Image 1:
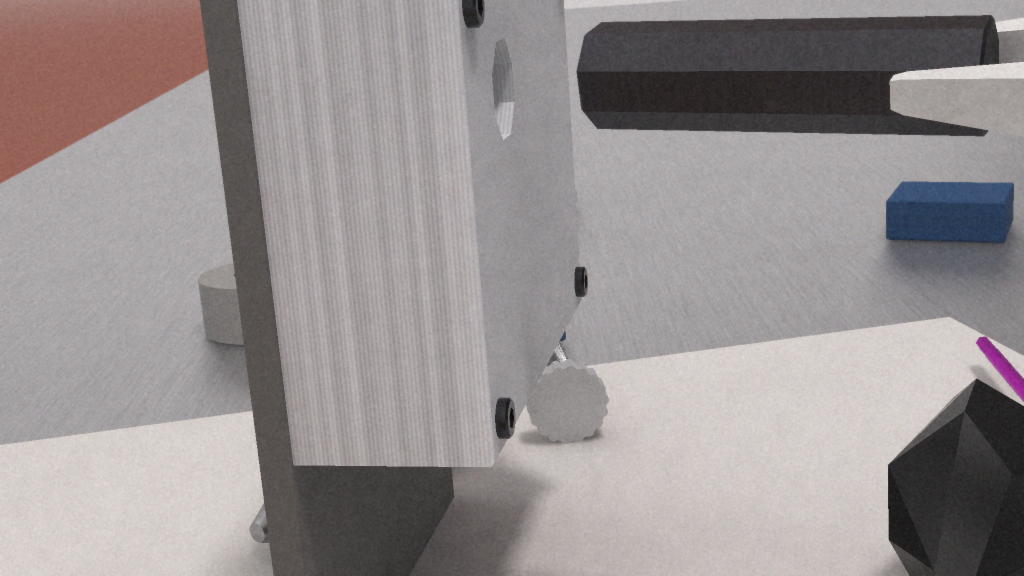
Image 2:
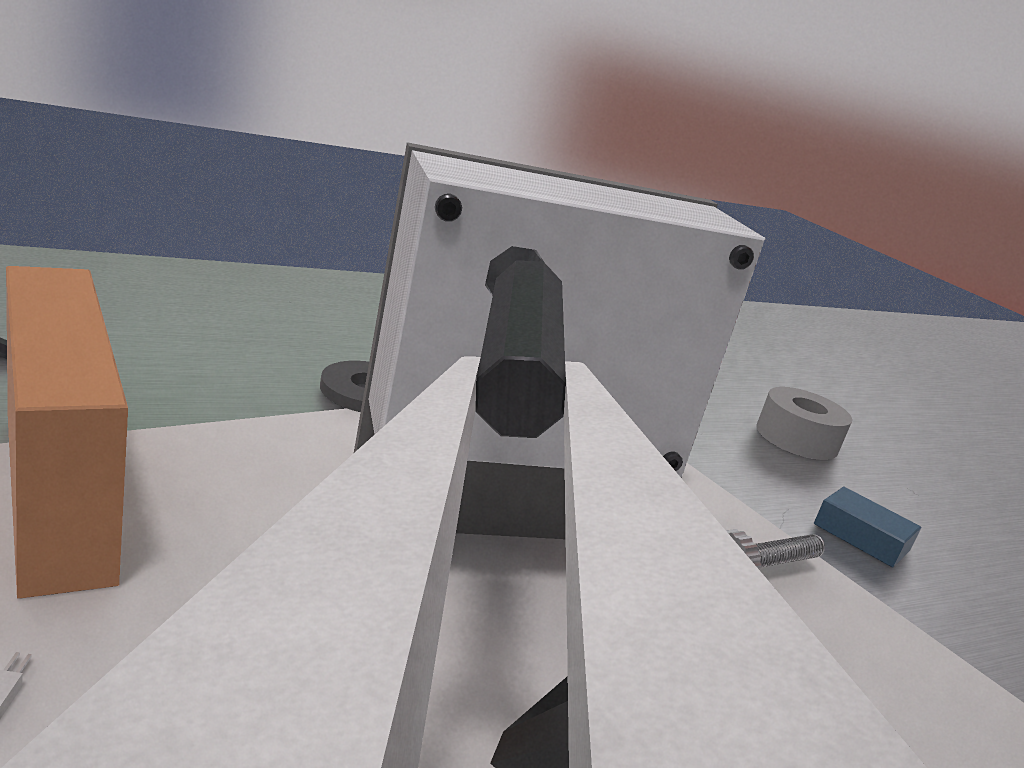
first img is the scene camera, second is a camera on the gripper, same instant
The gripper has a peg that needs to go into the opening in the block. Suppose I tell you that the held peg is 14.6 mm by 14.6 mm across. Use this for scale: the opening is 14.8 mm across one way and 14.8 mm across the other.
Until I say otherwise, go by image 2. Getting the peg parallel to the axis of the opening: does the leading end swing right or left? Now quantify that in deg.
Left, 15 degrees
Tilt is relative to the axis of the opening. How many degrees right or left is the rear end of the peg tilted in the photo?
15° left.
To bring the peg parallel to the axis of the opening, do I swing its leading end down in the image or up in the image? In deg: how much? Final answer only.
Up, 3 degrees
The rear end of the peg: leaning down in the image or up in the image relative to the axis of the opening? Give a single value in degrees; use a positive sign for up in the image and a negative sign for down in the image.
+3
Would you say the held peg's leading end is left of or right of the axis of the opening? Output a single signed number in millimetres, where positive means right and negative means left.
-1
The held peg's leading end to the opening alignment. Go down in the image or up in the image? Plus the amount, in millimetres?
Down, 2 mm
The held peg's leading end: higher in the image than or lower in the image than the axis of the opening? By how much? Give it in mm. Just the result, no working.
Higher, 2 mm
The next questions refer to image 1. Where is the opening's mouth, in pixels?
(503, 88)
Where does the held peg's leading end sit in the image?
(596, 75)
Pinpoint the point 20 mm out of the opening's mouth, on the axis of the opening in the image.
(634, 82)
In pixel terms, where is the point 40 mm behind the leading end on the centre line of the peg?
(866, 75)
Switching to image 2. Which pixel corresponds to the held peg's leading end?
(528, 292)
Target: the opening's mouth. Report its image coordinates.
(517, 277)
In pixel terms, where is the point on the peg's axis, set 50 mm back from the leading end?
(521, 383)
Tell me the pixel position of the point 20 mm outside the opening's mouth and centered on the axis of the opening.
(537, 307)
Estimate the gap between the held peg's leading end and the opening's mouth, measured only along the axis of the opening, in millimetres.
15 mm
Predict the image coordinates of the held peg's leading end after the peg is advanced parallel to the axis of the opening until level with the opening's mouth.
(514, 271)
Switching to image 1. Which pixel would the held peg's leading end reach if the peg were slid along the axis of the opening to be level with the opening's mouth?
(501, 80)
